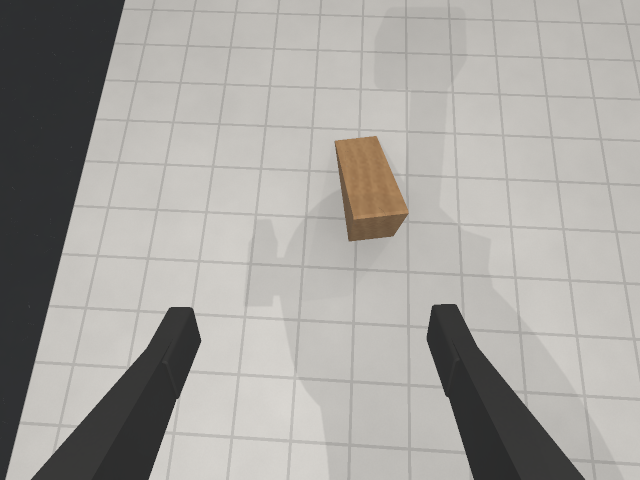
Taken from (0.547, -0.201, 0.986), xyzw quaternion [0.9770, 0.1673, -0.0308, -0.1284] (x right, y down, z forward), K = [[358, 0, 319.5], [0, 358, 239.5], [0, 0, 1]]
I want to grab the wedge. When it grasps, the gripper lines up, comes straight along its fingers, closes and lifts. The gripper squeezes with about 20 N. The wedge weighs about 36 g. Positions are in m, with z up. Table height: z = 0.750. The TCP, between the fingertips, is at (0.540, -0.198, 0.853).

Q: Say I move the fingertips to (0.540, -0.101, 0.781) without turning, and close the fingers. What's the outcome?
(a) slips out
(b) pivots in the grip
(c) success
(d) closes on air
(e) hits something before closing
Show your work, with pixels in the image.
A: Open fingertips: (302, 177) and (437, 175)
Their height above the table: 0.031 m
Way in: clear.
The fingers overlap it by 0.028 m from their tips.
Width at the pads: 0.032 m
Once gripped, the pads press on it head-on.
Weight: about 36 g
Center of mass: (367, 193)
The pads can hold that.
Answer: c
